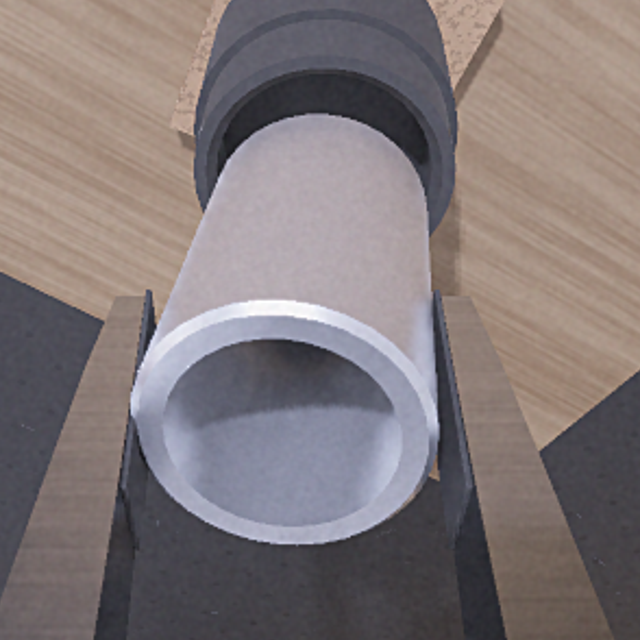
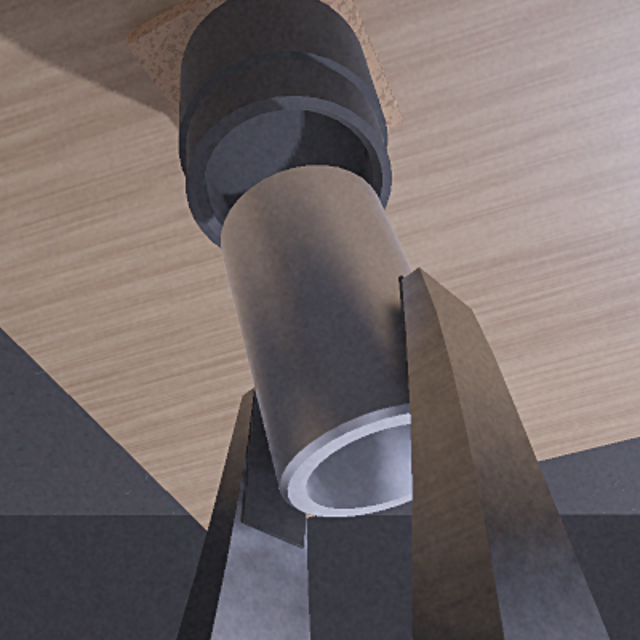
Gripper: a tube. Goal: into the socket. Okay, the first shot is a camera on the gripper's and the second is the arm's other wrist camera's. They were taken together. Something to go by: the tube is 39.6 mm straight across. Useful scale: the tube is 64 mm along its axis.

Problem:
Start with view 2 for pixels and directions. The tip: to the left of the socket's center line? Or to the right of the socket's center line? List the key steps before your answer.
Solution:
Tip at [303, 234], socket at [290, 191]
Gap along the axis ≈ 16.0 mm
Pushed straight in, it lands at [296, 193]
Its miss has a component of 5.7 px right
Scale that way ≈ 3.94 px/mm
Offset = 5.7 / 3.94 = 1.4 mm
Answer: Right
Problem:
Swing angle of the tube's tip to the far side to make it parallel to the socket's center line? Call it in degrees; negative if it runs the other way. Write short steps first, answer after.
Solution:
If it were straight, the tube would be seen about 41° from end-on
It's seen about 45° from end-on
Its tail end leans 45 - 41 = 4° to the far side, so its tip points to the near side
Answer: 4
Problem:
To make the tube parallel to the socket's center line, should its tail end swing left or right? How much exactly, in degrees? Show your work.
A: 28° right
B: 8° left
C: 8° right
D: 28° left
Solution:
Tip at [303, 234]
50 mm back along its center line: [363, 405]
If it were straight, that would be at [329, 403]
The difference has a component of 33.9 px right
At about 5.14 px/mm, that's 33.9 / 5.14 = 6.6 mm
Its tail end leans asin(6.6 / 50) = 8° that way, so its tip points left
Answer: B
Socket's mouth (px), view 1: [323, 179]
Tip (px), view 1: [319, 217]
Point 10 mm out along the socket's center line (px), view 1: [322, 206]
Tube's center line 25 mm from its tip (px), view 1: [307, 284]
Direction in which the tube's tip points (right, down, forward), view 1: [0.12, -0.53, 0.84]
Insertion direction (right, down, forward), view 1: [0.06, -0.64, 0.77]
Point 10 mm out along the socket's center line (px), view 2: [294, 216]
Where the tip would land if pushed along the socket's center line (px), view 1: [320, 172]
